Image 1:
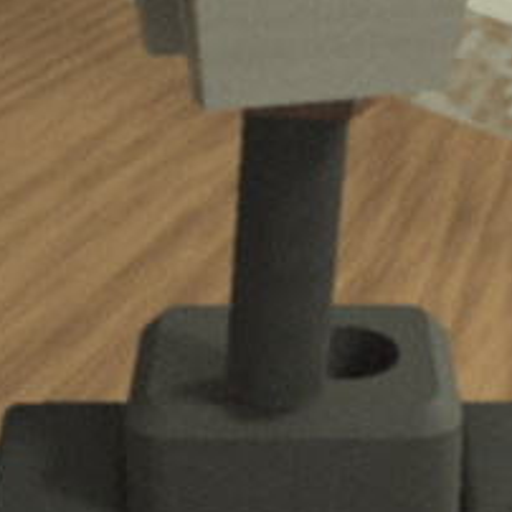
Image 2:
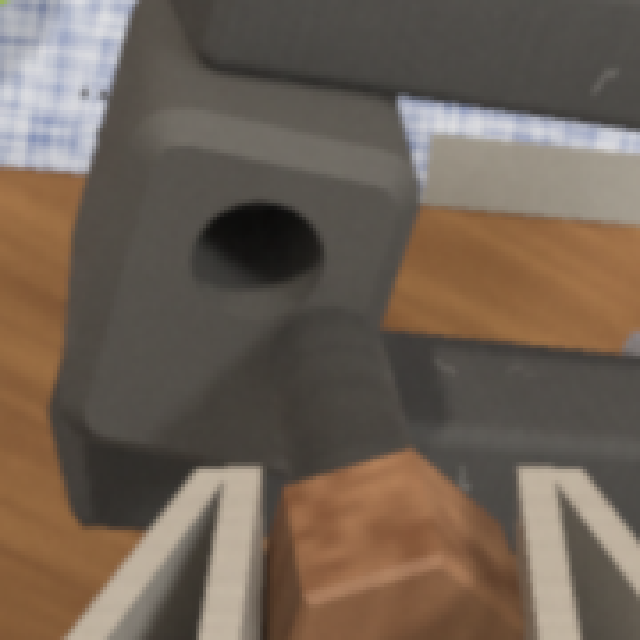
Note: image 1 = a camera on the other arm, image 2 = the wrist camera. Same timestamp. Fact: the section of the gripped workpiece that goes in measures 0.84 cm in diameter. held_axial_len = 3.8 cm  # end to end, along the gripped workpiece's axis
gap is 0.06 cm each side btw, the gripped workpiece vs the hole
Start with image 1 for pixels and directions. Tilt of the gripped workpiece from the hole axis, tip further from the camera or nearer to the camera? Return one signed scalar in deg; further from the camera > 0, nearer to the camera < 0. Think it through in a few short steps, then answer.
If it were straight, the gripped workpiece would be seen about 61° from end-on
It's seen about 59° from end-on
Its back end leans 61 - 59 = 2° nearer to the camera, so its tip points further from the camera
Final answer: 2
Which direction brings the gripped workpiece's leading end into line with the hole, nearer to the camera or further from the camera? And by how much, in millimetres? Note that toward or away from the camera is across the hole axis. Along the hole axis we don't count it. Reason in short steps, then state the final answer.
Image 1: tip at (275, 380), hole at (345, 352)
Image 2: tip at (325, 358), hole at (257, 260)
Let g be the gap along the axis, d the offset away from image 1's camera, and s the offset to the right in image 1
s ≈ -6.0 mm
In image 1 it looks -2.4 mm out along the axis: 0.88 g + 0.48 d + 0.01 s = -2.4
In image 2 it looks 4.2 mm across the axis (right is positive): -0.94 d + 0.35 s = 4.2
Solving: g = 1.0 mm, d = -6.7 mm
Final answer: 6.7 mm further
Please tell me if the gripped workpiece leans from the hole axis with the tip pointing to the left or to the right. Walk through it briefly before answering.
Tip at (275, 380)
20 mm back along its center line: (292, 156)
If it were straight, that would be at (274, 154)
The difference has a component of 18.3 px to the right
At about 12.68 px/mm, that's 18.3 / 12.68 = 1.4 mm
Its back end leans asin(1.4 / 20) = 4° that way, so its tip points to the left
Final answer: left
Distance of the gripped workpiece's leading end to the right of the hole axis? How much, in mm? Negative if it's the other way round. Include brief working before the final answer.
Tip at (275, 380), hole at (345, 352)
Gap along the axis ≈ 1.0 mm
Pushed straight in, it lands at (275, 391)
Its miss has a component of 70.1 px to the left
Scale that way ≈ 11.76 px/mm
Offset = 70.1 / 11.76 = 6.0 mm
Final answer: -6.0
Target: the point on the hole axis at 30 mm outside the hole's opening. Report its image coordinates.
(350, 20)
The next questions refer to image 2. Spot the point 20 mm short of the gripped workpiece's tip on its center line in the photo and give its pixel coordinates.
(362, 507)
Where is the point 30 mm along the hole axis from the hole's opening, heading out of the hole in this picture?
(282, 513)
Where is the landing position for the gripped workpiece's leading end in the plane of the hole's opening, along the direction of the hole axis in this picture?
(324, 350)
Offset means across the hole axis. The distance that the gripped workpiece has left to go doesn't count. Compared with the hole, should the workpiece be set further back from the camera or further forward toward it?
Further forward
